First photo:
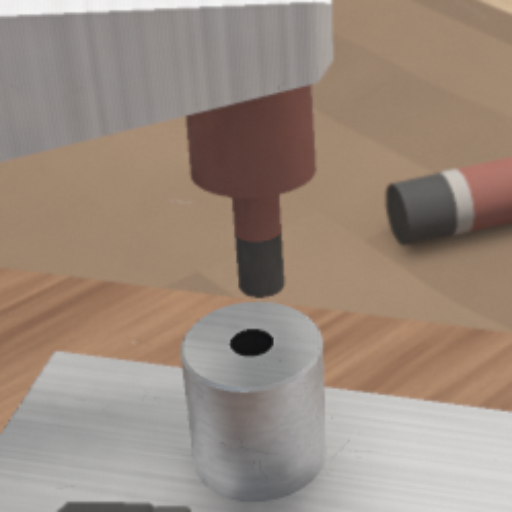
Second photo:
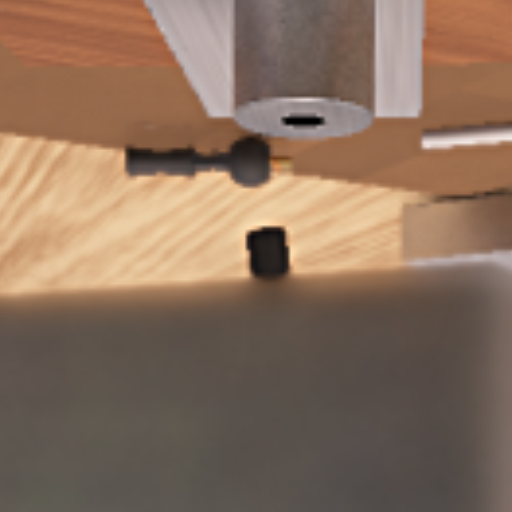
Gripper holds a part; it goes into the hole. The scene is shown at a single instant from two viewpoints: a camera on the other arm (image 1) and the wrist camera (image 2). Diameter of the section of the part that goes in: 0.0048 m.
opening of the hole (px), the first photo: x=251, y=342
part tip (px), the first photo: x=261, y=286
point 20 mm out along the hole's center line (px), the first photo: x=240, y=197
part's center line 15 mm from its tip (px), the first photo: x=253, y=159
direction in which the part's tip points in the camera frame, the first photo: [-0.02, 0.87, 0.49]
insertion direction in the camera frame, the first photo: [-0.04, 0.81, 0.58]
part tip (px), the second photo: x=265, y=231
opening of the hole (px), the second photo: x=303, y=121
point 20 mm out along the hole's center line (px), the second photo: x=303, y=294
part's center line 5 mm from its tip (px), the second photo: x=270, y=273
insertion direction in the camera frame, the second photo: [0.00, -1.00, 0.01]
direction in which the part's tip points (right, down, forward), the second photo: [-0.10, -0.99, 0.05]
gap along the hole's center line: 12.1 mm
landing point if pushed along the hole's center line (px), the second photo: x=266, y=129
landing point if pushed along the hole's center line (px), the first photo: x=268, y=372
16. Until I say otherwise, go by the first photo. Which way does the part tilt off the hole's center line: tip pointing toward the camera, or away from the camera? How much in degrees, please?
6 deg toward
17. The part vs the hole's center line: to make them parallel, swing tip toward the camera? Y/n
no
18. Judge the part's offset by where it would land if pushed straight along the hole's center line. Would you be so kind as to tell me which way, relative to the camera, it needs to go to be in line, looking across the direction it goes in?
Away from the camera
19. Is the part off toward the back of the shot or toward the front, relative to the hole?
Toward the front
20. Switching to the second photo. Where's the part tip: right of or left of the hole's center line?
left
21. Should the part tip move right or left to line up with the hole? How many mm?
4.3 mm right
